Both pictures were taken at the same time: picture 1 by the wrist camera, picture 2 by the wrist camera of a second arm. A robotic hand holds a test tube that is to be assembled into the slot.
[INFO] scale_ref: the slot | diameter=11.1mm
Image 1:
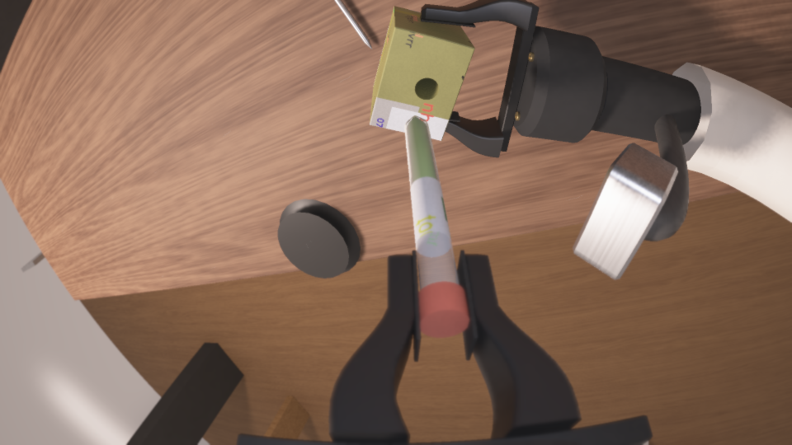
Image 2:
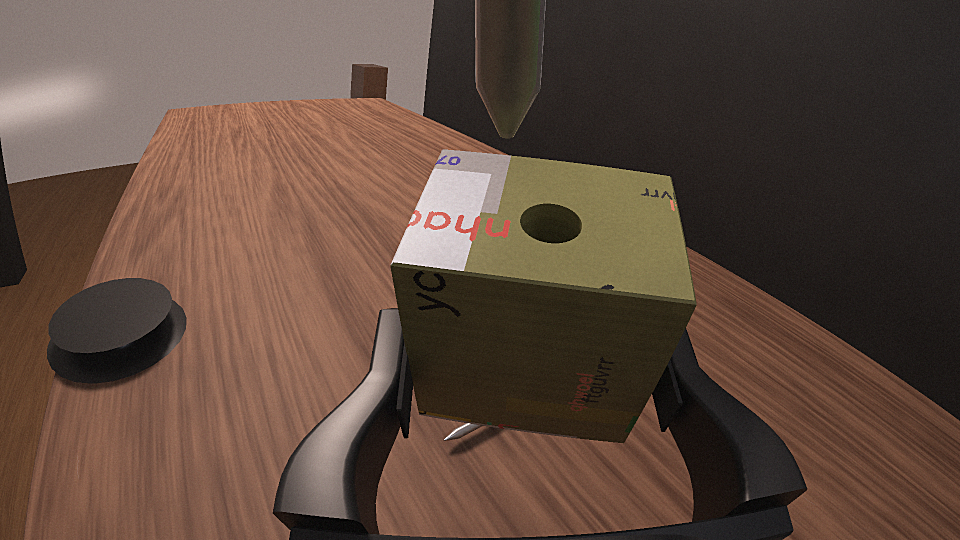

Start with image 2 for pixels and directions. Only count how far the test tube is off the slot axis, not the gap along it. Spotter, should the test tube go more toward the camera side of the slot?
Yes

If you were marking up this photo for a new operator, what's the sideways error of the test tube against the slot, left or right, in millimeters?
Left, 8.8 mm

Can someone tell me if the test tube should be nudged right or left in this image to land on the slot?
It should be nudged right.

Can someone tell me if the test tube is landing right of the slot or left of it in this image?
It's landing left of it.
